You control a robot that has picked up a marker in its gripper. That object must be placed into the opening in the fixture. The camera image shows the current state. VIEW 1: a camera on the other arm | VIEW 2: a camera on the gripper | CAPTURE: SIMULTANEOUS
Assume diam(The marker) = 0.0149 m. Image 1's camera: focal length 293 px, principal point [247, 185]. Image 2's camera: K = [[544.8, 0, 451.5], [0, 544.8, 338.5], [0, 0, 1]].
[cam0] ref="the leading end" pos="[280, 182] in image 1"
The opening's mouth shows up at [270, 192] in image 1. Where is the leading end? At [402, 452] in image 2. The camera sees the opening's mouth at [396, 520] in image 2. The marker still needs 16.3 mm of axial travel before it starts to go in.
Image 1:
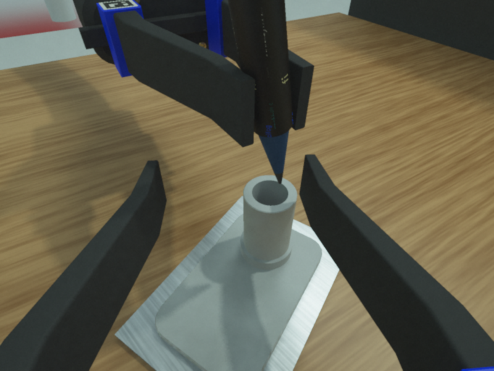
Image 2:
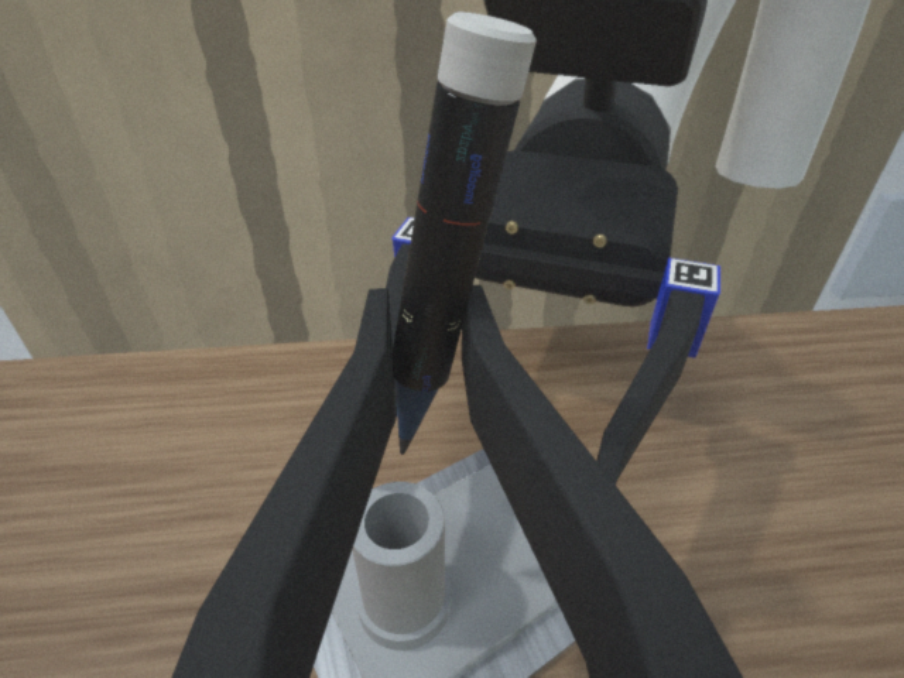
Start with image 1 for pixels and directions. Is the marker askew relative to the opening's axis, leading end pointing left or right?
Right
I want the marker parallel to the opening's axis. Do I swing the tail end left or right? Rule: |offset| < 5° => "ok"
Right
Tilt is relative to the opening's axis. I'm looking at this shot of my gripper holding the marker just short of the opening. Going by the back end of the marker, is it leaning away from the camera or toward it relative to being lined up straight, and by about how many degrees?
Toward the camera, 6°
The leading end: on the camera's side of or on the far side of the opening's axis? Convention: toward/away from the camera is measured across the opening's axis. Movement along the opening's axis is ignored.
Camera's side
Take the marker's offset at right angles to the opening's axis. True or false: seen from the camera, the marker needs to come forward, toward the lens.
False
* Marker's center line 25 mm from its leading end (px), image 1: [274, 138]
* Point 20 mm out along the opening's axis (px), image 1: [272, 161]
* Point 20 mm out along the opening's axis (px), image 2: [392, 475]
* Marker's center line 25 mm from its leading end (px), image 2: [415, 388]
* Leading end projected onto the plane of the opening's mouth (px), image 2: [405, 488]
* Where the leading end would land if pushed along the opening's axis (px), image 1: [277, 207]
